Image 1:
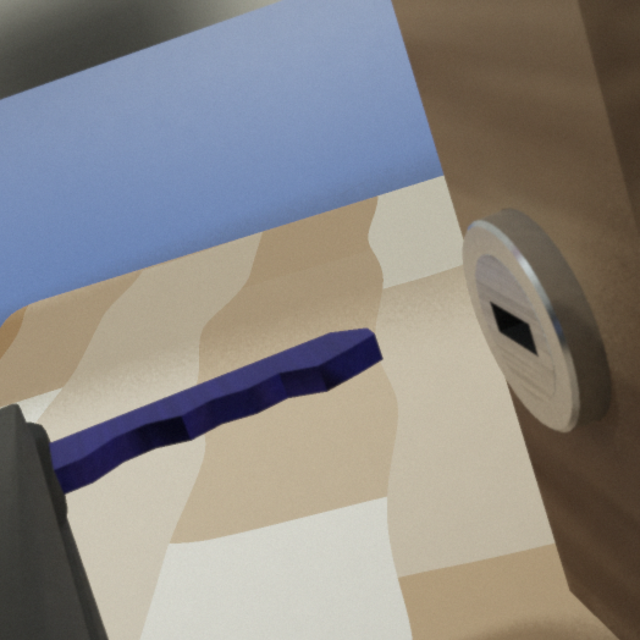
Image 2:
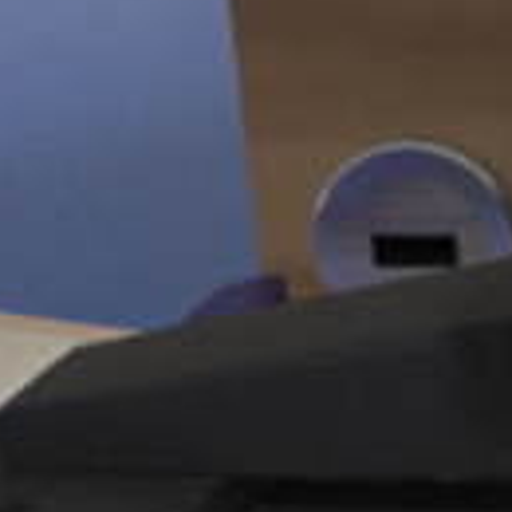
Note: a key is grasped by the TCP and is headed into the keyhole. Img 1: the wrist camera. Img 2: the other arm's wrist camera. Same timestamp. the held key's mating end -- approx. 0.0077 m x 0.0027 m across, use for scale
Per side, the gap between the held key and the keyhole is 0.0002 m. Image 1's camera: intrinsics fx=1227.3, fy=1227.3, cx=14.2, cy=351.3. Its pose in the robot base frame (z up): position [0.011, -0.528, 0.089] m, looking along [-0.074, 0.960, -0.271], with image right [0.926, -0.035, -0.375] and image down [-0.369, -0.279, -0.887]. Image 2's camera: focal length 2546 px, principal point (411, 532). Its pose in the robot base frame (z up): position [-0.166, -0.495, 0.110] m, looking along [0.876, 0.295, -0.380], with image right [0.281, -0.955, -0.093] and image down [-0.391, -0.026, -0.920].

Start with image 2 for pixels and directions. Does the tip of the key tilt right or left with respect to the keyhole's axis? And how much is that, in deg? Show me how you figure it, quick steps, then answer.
Tip at (273, 291)
30 mm back along its center line: (145, 411)
If it were straight, that would be at (145, 410)
The difference has a component of 0.0 px right
At about 12.18 px/mm, that's 0.0 / 12.18 = 0.0 mm
Its back end leans asin(0.0 / 30) = 0° that way
Answer: 0°
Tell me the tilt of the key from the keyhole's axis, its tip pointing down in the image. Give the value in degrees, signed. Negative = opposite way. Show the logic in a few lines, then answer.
Tip at (273, 291)
30 mm back along its center line: (145, 411)
If it were straight, that would be at (145, 410)
The difference has a component of 0.9 px down in the image
At about 12.11 px/mm, that's 0.9 / 12.11 = 0.1 mm
Its back end leans asin(0.1 / 30) = 0° that way
Answer: 0
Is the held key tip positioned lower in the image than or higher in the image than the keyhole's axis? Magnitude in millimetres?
1.7 mm lower
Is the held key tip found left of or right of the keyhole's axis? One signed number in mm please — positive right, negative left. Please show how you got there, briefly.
Tip at (273, 291), keyhole at (415, 250)
Gap along the axis ≈ 9.4 mm
Pushed straight in, it lands at (307, 259)
Its miss has a component of 107.7 px left
Scale that way ≈ 10.65 px/mm
Offset = 107.7 / 10.65 = 10.1 mm
Answer: -10.1
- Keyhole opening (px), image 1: (513, 327)
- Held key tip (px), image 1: (375, 343)
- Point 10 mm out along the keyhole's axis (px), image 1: (403, 370)
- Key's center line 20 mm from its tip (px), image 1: (178, 420)
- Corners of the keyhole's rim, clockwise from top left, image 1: (490, 300), (529, 323), (539, 357), (499, 331)
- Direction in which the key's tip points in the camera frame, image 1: [0.93, -0.37, -0.07]
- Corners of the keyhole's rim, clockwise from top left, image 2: (370, 234), (456, 233), (459, 267), (373, 267)
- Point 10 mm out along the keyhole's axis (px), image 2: (382, 284)
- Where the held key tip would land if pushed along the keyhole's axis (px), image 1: (469, 306)
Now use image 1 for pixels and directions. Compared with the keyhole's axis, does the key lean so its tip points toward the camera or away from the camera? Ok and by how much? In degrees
0°
